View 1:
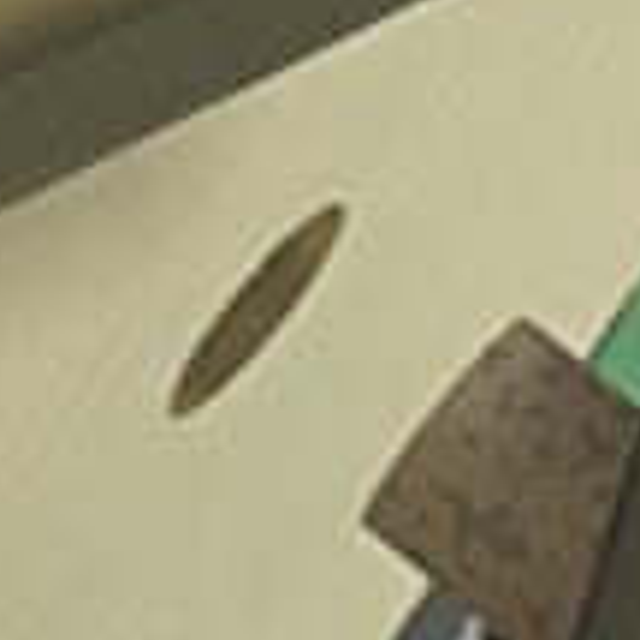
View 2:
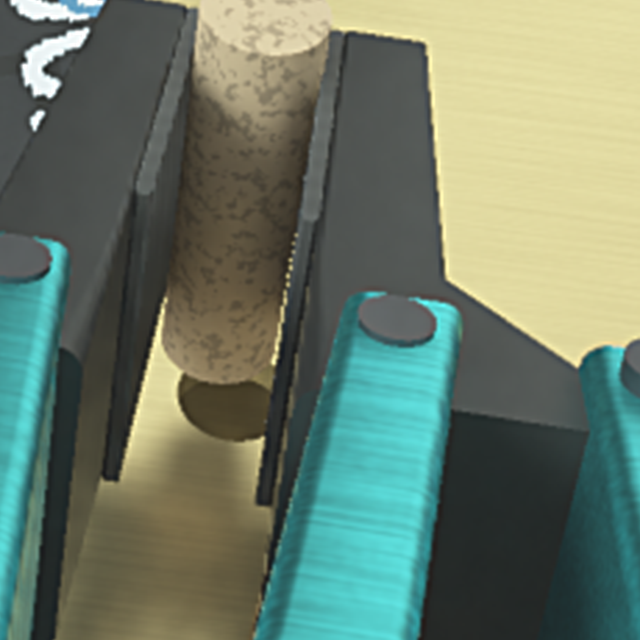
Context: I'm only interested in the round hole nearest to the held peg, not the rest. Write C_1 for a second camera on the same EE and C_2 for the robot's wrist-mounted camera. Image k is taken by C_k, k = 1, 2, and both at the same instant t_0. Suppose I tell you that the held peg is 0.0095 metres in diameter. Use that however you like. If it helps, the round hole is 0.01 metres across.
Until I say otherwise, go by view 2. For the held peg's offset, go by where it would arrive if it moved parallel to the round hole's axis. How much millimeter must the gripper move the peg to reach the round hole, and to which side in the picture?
2 mm to the right
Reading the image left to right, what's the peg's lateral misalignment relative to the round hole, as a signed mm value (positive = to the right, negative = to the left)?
-2 mm
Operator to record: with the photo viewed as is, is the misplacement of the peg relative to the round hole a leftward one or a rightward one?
Leftward
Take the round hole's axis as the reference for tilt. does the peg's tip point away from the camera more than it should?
no
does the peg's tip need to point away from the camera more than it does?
yes
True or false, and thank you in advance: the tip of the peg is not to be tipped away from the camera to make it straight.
False
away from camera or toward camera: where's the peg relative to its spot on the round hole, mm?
toward camera, 1 mm
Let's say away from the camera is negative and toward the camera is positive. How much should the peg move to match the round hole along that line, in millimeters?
-1 mm
